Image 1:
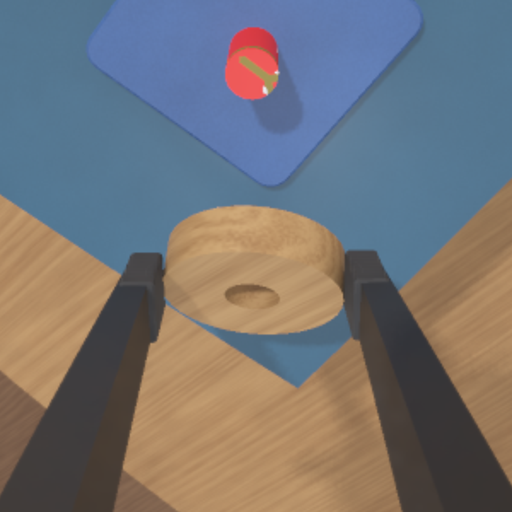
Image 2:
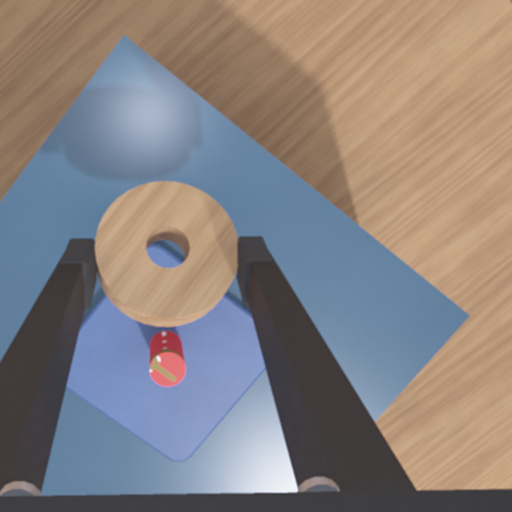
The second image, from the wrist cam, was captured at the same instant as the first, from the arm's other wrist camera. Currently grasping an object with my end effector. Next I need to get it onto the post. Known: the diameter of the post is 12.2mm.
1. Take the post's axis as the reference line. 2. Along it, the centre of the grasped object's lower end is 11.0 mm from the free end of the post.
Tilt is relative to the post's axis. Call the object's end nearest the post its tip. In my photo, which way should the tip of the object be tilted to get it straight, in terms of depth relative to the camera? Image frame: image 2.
Toward the camera
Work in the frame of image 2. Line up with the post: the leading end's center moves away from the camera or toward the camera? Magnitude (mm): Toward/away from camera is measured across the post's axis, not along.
40.6 mm away
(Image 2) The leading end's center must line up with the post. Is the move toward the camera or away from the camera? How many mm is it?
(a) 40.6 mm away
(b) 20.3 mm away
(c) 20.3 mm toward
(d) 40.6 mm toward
a
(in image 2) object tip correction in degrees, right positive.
7
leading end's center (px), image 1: (256, 253)
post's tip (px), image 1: (251, 74)
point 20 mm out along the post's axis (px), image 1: (249, 101)
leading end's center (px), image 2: (164, 259)
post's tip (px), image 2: (167, 369)
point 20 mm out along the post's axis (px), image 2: (169, 395)
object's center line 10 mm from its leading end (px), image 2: (167, 248)
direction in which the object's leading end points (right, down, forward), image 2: [-0.10, 0.34, 0.93]
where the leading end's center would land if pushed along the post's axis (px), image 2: (163, 251)
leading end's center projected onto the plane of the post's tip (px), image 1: (257, 231)
